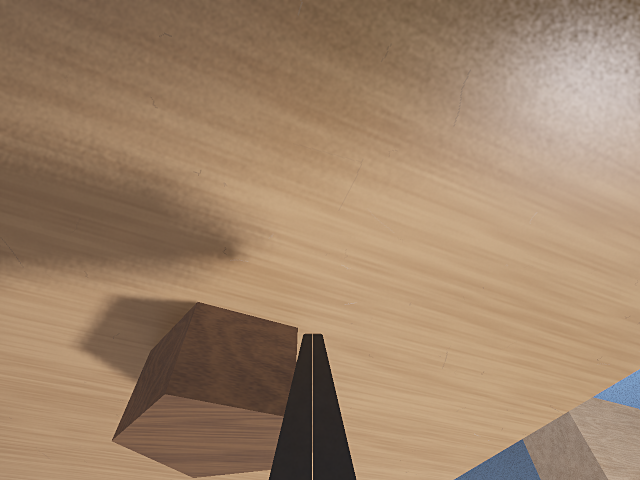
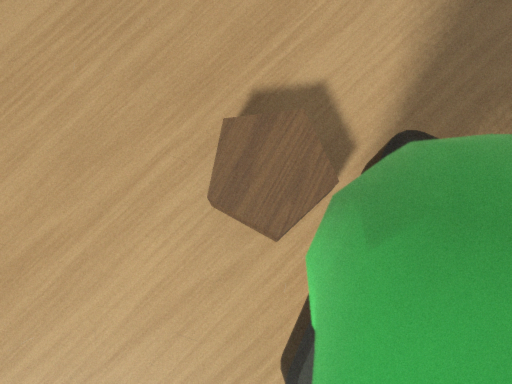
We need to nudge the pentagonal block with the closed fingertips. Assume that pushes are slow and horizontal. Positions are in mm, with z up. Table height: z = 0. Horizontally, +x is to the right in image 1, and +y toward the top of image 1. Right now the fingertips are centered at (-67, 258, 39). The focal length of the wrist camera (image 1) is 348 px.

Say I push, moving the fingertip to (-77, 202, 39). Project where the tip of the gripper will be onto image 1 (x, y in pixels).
(291, 423)

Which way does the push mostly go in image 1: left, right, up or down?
down

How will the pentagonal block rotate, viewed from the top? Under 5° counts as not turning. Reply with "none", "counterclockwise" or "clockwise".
clockwise

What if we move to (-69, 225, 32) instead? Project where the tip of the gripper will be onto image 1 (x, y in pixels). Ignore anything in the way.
(307, 378)

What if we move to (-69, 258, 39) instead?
(308, 340)

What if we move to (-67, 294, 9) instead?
(311, 195)

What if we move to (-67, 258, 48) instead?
(312, 366)

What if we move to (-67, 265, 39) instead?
(312, 325)

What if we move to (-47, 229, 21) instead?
(361, 345)

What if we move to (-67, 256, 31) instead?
(313, 325)
